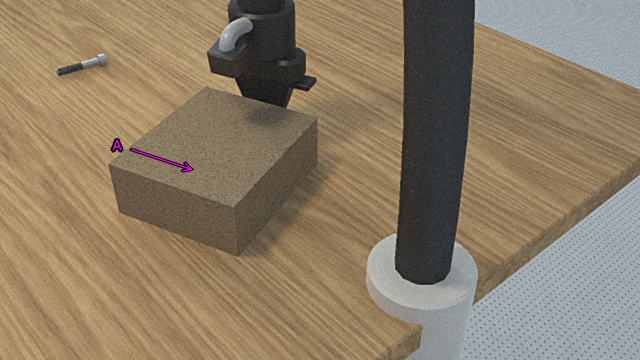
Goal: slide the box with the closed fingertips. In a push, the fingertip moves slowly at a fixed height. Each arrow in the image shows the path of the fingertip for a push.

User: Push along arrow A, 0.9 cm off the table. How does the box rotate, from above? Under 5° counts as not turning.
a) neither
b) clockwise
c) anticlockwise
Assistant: a
